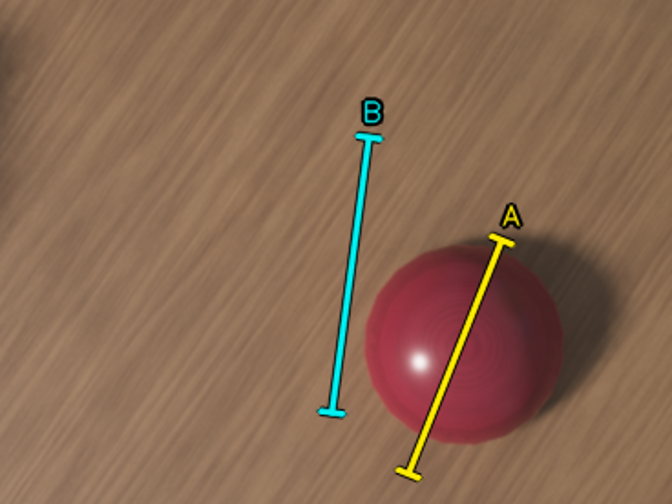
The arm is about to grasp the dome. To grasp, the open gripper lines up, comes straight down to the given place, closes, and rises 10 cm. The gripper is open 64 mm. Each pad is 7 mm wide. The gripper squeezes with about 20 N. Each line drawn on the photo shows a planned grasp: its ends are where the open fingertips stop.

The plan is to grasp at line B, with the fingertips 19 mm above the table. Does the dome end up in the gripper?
No
